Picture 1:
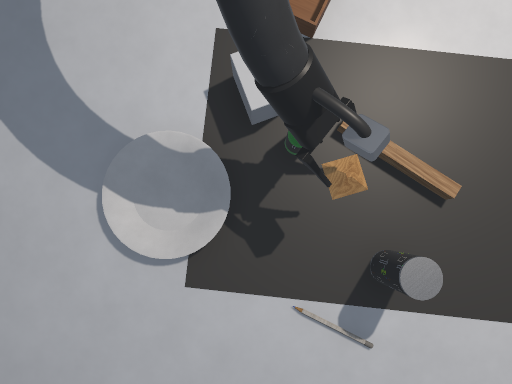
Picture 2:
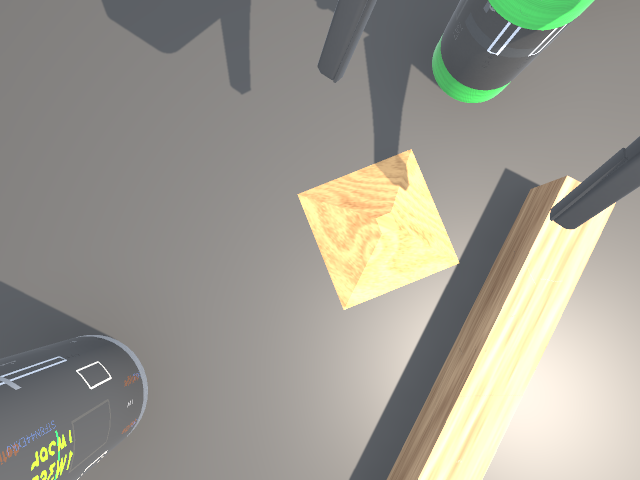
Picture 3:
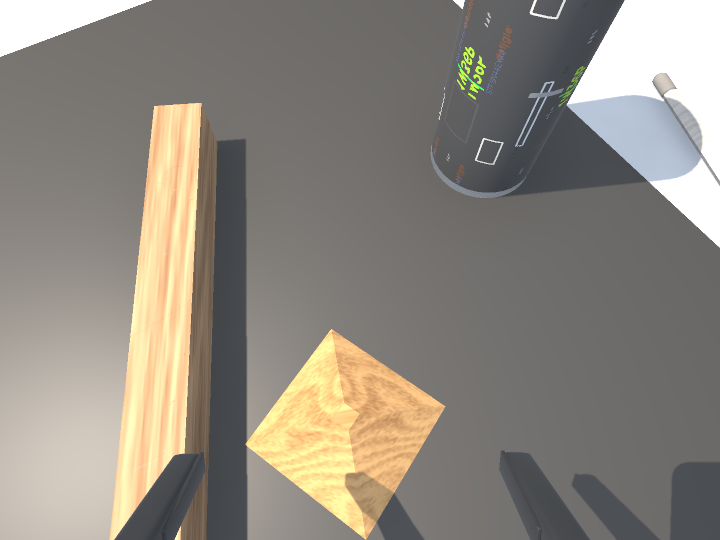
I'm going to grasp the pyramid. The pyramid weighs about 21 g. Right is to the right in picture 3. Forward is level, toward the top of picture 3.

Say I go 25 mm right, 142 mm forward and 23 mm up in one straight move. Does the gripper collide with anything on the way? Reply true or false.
true
